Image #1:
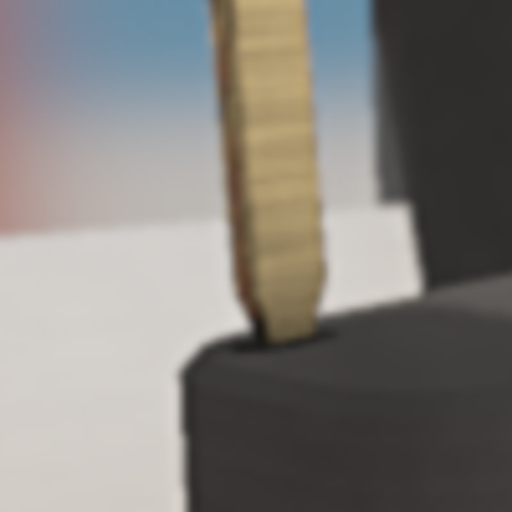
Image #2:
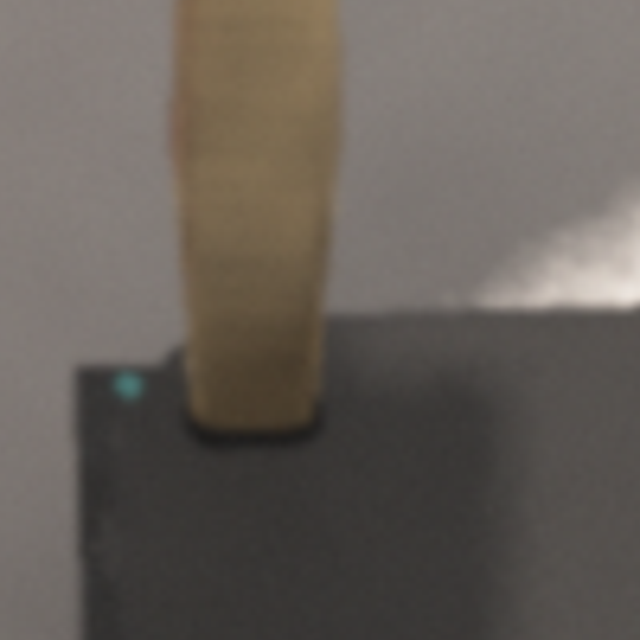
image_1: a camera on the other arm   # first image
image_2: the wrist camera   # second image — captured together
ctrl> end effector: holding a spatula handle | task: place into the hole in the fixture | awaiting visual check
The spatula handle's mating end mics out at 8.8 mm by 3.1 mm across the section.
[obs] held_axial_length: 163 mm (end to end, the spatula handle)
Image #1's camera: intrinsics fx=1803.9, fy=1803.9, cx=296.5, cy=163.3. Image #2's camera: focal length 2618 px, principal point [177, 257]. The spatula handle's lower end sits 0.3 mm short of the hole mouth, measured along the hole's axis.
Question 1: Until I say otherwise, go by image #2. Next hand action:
Tilt the spatula handle's rear end 3° toward the bottom of the picture, pivoting on its lower end. Then push it straight in.
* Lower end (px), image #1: [285, 336]
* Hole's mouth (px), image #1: [284, 341]
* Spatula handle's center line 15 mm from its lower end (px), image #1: [269, 146]
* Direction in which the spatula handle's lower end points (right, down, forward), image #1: [0.08, 0.99, 0.06]
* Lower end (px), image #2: [253, 417]
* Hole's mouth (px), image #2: [253, 417]
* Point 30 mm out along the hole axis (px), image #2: [259, 332]
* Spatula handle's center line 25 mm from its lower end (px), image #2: [254, 328]
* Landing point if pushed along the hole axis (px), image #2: [253, 418]
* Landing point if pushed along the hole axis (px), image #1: [285, 341]
